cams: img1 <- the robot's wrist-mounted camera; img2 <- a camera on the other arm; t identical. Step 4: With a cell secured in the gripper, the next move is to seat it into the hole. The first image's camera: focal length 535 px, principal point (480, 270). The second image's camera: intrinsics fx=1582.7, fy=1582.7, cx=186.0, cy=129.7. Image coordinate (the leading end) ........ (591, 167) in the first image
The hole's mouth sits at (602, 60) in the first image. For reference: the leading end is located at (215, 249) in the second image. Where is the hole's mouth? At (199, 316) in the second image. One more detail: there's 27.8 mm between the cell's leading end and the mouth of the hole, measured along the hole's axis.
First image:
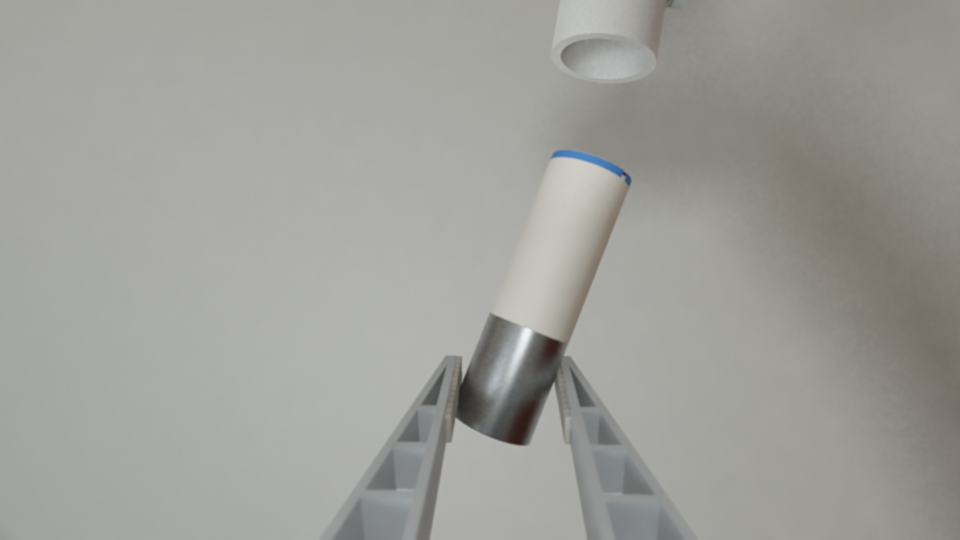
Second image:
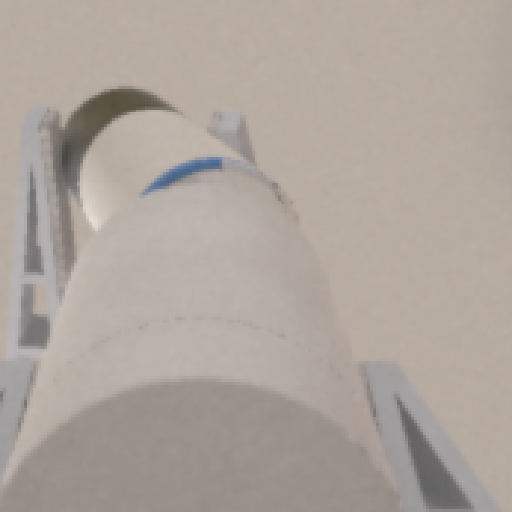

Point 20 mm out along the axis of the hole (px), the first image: (589, 136)
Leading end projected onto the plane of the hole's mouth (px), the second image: (218, 313)
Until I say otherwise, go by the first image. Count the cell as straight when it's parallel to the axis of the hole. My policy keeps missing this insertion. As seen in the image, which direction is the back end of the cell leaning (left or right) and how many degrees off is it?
Left, 11 degrees
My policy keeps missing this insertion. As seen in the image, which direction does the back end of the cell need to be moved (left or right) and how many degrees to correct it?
Right, 11 degrees
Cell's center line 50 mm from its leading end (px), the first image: (519, 351)
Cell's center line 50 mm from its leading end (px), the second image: (144, 174)
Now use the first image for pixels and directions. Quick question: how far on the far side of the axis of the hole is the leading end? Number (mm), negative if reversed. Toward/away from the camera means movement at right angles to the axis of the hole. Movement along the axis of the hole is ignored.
0.5
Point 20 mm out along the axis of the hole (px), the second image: (199, 267)
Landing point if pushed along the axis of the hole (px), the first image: (609, 62)
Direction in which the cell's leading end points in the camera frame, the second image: [0.19, 0.15, -0.97]
